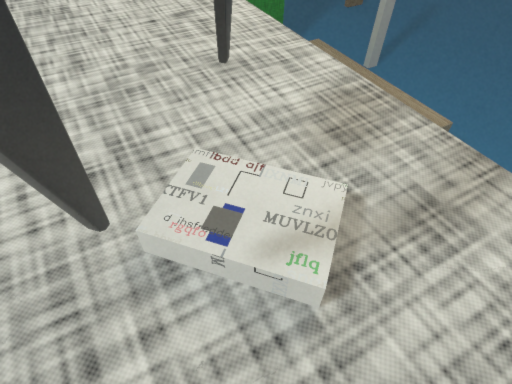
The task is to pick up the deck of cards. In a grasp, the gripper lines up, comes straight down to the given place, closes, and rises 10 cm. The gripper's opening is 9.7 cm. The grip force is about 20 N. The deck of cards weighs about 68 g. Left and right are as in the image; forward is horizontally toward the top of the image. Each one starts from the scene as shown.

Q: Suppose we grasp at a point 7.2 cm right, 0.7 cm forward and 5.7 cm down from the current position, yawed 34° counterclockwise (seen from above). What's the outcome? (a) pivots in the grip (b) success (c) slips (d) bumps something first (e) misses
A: c

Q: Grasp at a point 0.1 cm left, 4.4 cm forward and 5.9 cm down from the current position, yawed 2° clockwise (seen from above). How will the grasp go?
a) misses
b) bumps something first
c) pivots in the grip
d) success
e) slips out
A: b

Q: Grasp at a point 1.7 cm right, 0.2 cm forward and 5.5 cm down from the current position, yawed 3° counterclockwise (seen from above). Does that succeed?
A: Yes.
